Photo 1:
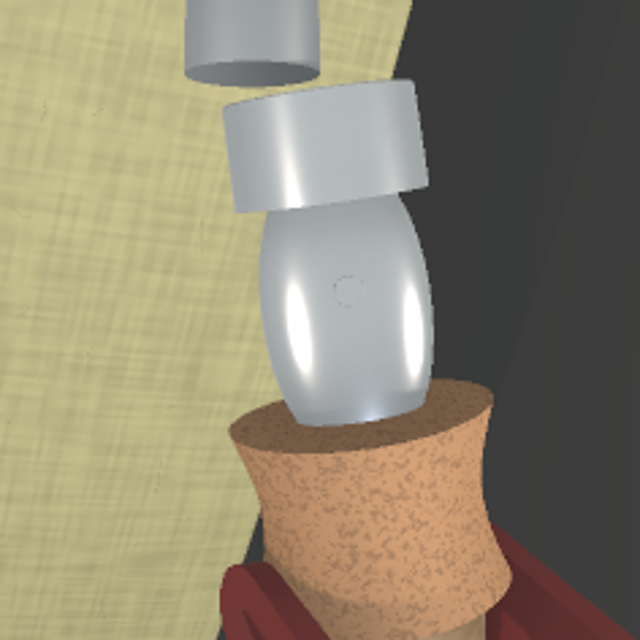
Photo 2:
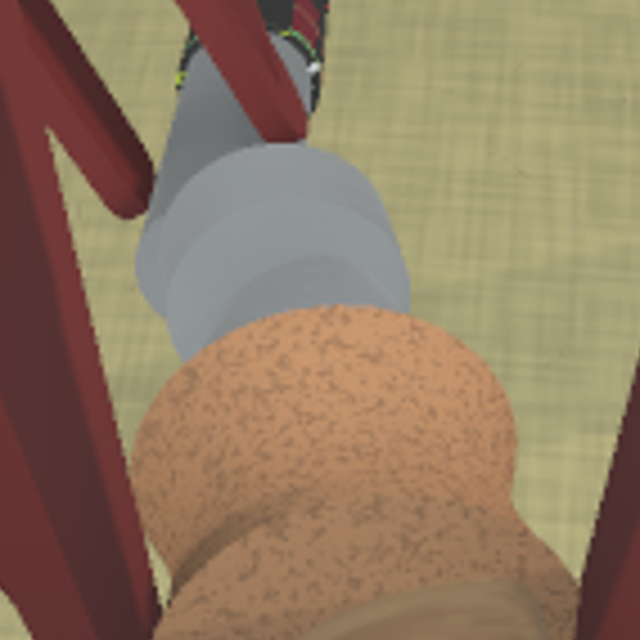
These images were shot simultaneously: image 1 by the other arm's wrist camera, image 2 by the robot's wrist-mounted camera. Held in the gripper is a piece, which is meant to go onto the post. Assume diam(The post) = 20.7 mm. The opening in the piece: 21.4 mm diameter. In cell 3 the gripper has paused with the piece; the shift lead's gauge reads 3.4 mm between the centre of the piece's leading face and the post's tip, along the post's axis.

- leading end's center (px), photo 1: (317, 95)
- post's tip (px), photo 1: (252, 75)
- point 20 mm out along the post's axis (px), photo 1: (252, 206)
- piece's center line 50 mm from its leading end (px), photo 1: (361, 418)
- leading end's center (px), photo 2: (275, 243)
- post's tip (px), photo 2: (214, 269)
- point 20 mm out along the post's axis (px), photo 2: (200, 347)
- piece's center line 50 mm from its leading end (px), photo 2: (327, 476)
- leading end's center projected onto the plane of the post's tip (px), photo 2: (276, 231)
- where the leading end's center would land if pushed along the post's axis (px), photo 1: (317, 73)
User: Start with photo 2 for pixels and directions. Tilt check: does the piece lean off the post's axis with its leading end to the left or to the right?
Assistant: left
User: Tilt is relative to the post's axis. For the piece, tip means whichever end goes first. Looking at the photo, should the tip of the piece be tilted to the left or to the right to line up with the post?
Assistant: To the right.
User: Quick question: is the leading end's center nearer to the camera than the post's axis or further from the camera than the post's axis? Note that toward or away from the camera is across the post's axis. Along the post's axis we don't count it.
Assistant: nearer
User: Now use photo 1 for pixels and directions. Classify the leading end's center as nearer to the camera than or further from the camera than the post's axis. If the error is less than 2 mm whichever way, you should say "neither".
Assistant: neither
